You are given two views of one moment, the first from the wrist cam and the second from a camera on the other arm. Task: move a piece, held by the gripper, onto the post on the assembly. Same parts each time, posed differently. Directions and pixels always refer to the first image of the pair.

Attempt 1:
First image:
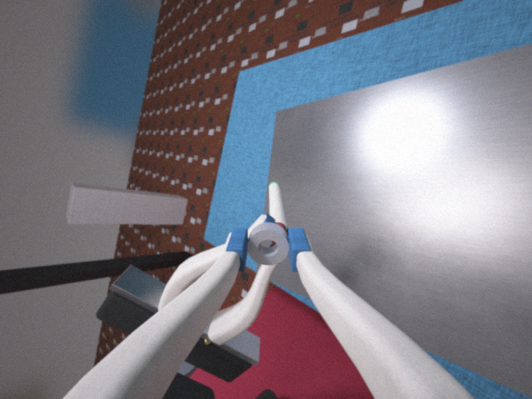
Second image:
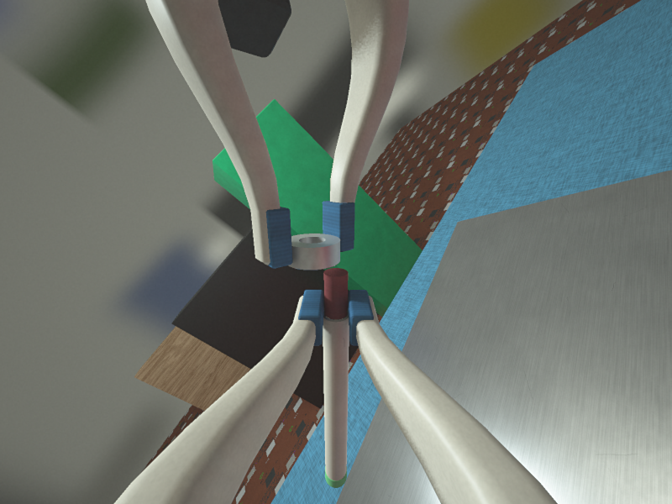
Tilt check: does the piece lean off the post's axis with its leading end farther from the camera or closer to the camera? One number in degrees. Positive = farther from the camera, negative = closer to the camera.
0
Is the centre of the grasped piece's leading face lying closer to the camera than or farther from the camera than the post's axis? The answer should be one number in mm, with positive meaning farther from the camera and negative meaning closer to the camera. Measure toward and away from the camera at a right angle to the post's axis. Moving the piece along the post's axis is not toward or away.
-5.8
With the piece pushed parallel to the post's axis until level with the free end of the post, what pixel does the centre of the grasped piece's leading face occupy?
(268, 235)
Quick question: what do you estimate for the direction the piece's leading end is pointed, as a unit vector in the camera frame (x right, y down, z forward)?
[0.01, -0.34, 0.94]

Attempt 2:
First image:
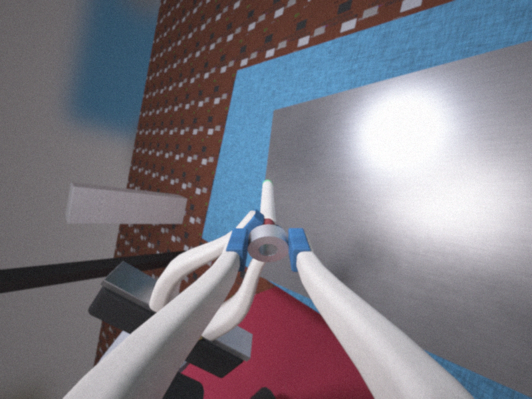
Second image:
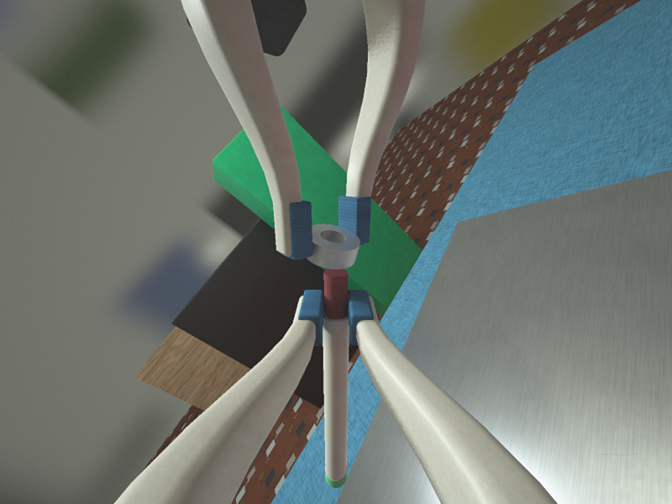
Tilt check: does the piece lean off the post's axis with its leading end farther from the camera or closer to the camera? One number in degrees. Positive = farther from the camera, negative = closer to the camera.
-18
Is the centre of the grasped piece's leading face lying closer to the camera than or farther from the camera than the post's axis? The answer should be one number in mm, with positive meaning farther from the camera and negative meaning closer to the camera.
-4.4
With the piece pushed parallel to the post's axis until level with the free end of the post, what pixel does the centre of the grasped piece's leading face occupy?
(267, 232)
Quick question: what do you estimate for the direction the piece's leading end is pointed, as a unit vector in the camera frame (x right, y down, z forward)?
[-0.02, -0.61, 0.79]

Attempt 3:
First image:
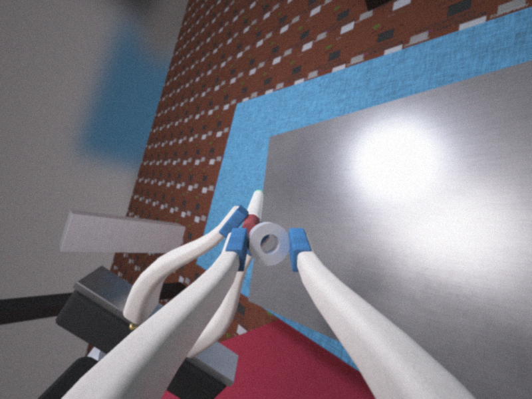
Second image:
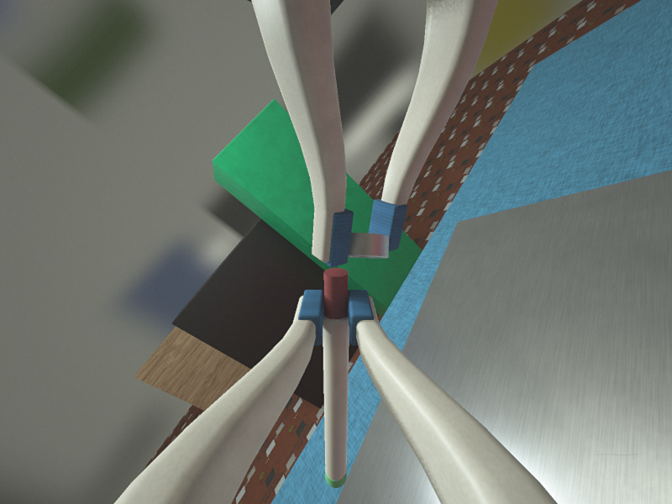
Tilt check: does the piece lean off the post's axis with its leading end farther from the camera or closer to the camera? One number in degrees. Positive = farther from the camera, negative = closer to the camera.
16
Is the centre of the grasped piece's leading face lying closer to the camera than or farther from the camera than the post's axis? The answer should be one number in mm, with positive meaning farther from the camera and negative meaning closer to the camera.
2.6
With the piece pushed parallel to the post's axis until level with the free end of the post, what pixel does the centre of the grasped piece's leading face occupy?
(266, 237)
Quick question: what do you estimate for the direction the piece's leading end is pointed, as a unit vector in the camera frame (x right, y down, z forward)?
[-0.24, 0.04, 0.97]

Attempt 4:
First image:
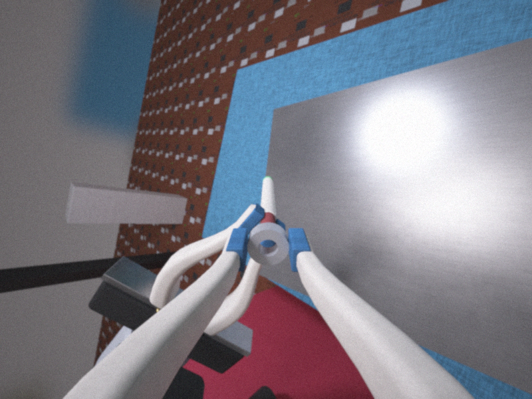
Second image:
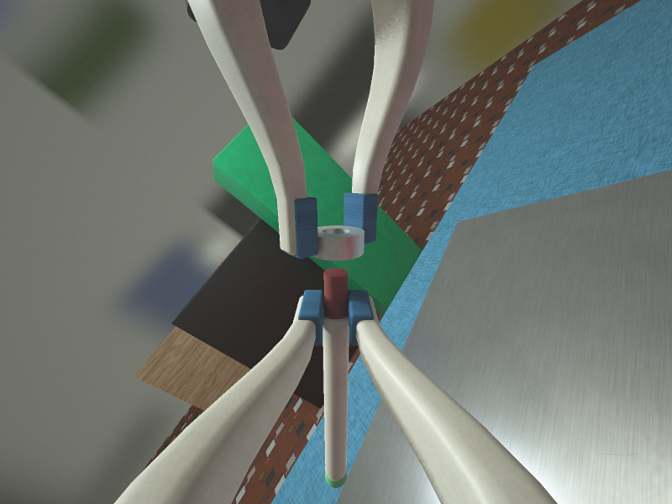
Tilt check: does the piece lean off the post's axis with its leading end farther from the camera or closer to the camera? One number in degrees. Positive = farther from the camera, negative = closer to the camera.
0
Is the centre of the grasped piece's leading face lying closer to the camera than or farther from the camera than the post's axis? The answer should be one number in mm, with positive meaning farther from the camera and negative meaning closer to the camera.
0.0
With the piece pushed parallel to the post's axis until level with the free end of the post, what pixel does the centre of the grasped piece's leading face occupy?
(268, 232)
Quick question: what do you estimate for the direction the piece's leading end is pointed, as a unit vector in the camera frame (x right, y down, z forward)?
[0.01, -0.34, 0.94]

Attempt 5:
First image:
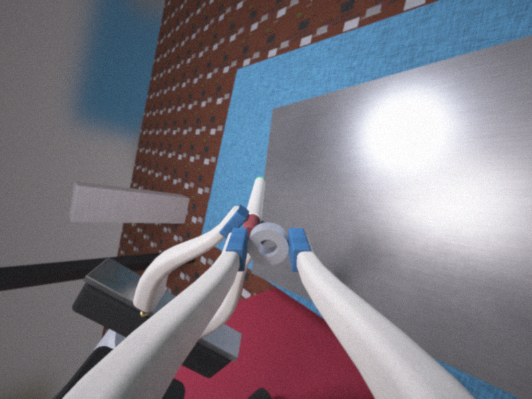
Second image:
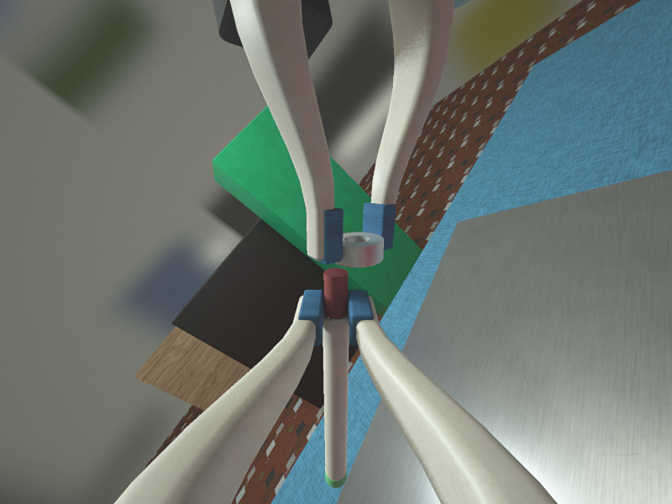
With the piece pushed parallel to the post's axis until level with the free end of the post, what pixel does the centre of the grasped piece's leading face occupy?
(268, 236)
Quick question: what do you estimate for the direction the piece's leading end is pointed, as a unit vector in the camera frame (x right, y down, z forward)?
[0.07, -0.34, 0.94]
